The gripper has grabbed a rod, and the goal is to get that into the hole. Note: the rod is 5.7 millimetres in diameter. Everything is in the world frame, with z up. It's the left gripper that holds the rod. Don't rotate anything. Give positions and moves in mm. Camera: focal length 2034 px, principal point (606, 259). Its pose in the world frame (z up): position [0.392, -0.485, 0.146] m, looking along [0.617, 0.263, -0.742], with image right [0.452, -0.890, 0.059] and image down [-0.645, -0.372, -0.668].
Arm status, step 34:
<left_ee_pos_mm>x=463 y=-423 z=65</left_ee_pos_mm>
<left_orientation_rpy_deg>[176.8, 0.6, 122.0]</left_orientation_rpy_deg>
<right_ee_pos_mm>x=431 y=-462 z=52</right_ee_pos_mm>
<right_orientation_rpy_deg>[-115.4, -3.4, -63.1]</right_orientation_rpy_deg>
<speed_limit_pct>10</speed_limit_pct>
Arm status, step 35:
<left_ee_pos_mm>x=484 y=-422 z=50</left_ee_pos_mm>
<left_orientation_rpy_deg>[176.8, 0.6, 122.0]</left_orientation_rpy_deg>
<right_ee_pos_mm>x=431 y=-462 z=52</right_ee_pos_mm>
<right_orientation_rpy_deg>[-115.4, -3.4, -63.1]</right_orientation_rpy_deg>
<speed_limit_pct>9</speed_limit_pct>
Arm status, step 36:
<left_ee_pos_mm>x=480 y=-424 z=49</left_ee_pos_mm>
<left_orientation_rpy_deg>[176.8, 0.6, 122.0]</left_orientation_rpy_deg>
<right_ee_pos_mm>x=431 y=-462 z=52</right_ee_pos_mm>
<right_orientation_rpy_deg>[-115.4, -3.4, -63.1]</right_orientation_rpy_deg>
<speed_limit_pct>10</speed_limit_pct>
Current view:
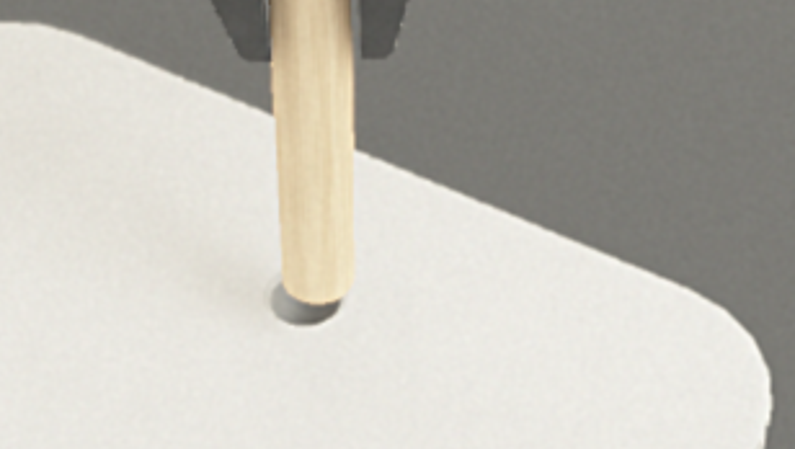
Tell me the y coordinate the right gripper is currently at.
-462
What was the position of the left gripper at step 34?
x=463 y=-423 z=65
